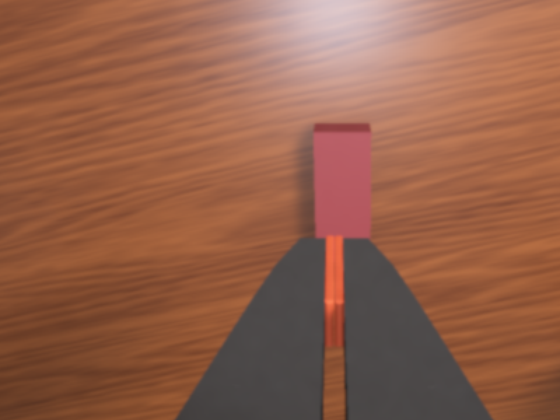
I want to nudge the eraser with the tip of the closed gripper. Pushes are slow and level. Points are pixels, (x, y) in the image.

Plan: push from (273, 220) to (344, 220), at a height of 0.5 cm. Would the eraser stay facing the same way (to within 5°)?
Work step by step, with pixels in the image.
In the image, it goes mostly right.
The center of mass is at (342, 193).
The push's line passes below the center of mass.
Pushing right, below the center of mass, turns it counterclockwise.
Answer: No.
